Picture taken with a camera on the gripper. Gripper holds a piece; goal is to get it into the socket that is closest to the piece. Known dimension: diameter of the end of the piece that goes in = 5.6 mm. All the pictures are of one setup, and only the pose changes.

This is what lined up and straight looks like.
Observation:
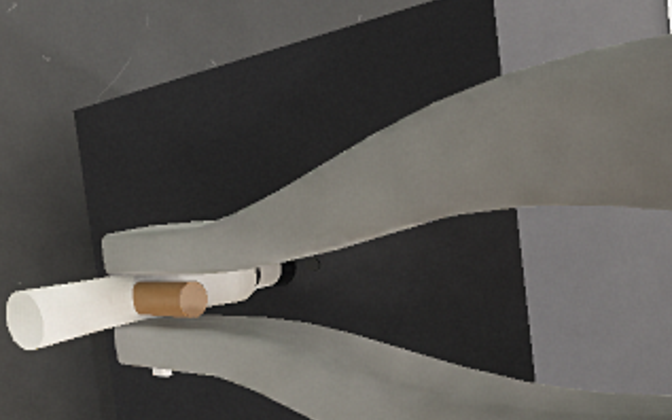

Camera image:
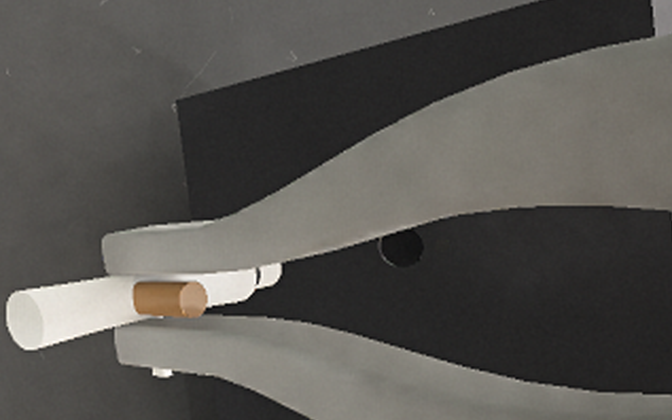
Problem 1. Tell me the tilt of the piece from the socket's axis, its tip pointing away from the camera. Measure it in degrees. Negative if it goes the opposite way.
0
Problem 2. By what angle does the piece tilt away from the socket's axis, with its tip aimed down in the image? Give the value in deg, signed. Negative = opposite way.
0
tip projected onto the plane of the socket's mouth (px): (379, 242)
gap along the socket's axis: 24.6 mm

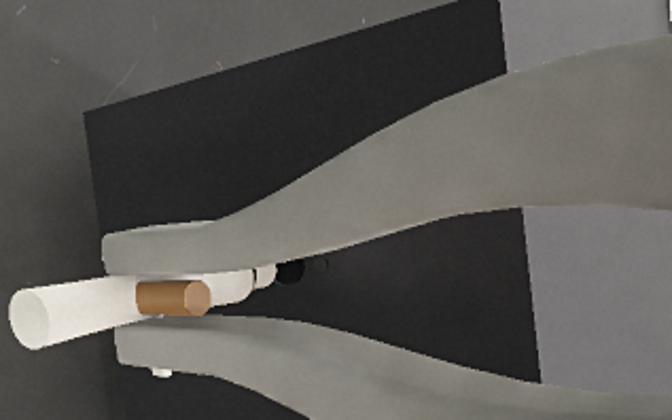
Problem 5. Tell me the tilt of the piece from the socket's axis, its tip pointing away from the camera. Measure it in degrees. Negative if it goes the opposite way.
+3
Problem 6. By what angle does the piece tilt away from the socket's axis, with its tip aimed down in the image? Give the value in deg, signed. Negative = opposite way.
0
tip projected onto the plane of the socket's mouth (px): (285, 263)
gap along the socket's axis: 5.2 mm

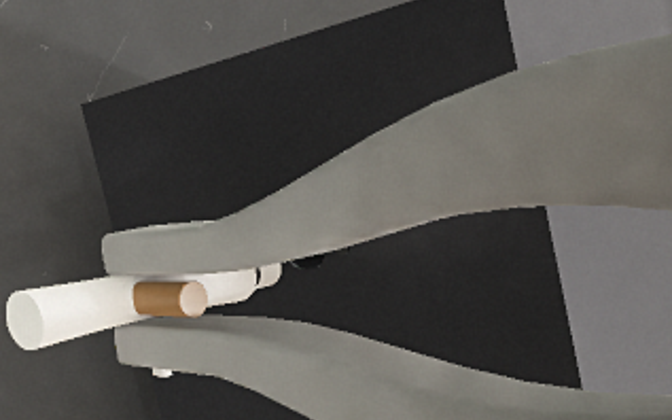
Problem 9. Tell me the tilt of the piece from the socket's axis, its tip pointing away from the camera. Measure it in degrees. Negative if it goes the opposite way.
+3
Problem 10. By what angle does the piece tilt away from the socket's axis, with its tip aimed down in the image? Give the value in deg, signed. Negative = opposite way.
+8
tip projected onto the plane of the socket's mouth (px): (305, 250)
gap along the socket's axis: 8.7 mm

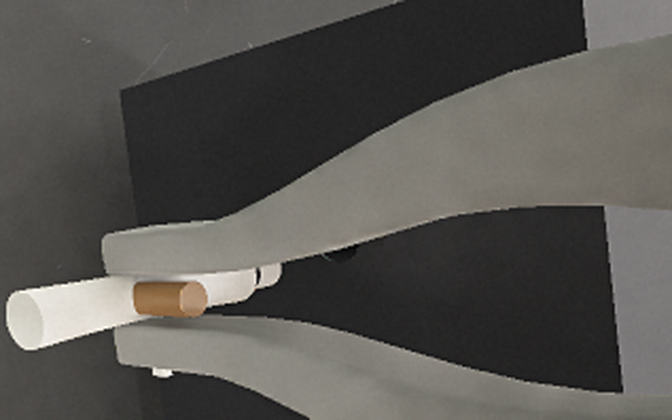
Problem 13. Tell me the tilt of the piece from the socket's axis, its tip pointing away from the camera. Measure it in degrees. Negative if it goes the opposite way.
0
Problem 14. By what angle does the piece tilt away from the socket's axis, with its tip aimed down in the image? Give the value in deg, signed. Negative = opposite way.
0
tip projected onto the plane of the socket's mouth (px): (314, 256)
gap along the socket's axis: 10.4 mm

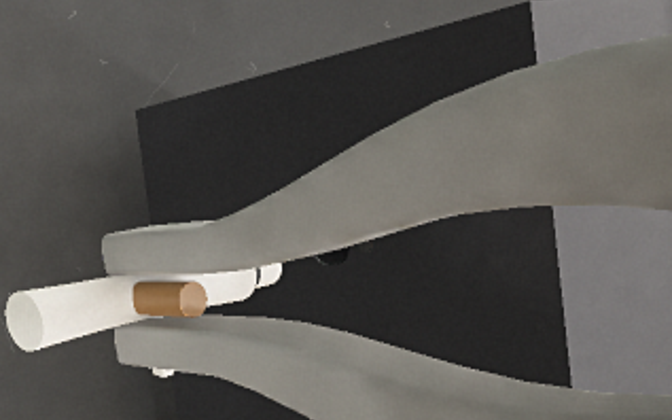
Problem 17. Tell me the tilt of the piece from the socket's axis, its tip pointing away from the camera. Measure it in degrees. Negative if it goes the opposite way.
0
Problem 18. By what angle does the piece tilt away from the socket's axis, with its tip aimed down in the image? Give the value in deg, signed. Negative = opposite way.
0
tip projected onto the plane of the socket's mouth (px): (383, 240)
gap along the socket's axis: 25.5 mm

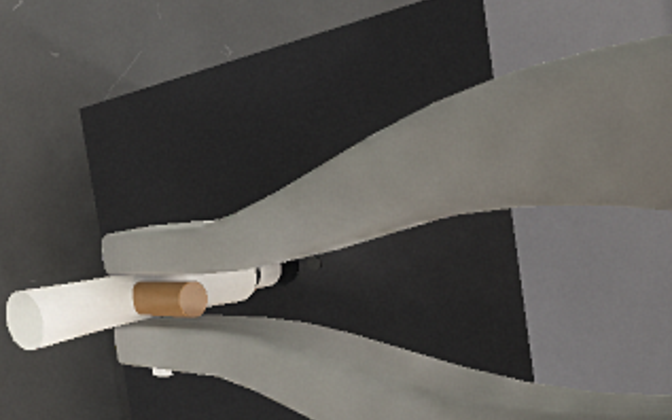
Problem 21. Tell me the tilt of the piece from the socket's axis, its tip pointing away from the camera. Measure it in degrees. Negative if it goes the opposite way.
+3
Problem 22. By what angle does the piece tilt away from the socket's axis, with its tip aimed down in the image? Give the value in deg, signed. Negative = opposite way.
+1
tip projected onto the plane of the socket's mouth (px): (278, 264)
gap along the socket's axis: 2.6 mm

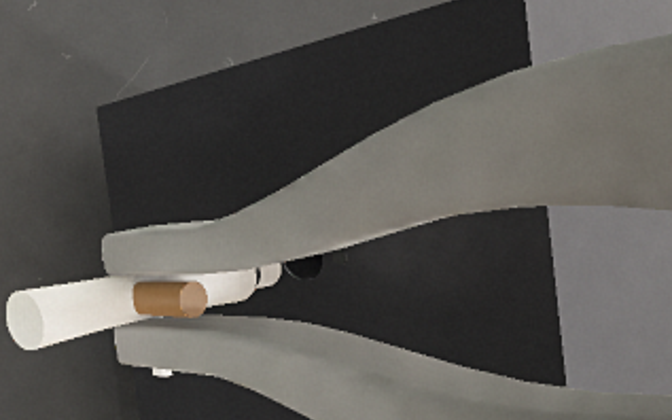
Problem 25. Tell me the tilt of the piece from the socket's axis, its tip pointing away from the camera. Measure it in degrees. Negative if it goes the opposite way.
0
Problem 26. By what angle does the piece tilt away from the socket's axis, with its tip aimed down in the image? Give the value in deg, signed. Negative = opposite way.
0
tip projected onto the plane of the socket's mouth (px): (302, 259)
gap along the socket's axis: 7.7 mm
